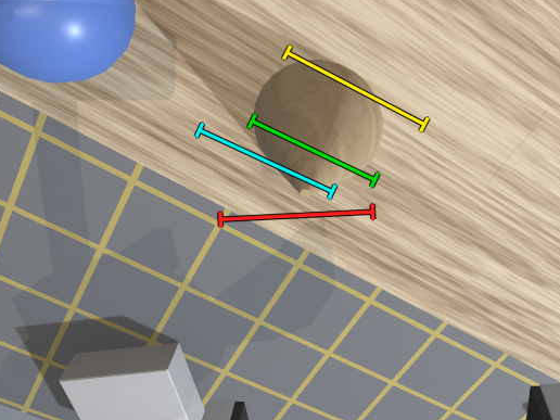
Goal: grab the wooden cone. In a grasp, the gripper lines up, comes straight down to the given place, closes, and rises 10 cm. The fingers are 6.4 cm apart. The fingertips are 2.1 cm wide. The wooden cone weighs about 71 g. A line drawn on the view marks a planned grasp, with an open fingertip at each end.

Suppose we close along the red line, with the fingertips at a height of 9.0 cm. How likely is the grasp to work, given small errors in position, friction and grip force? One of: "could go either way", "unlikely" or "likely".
unlikely
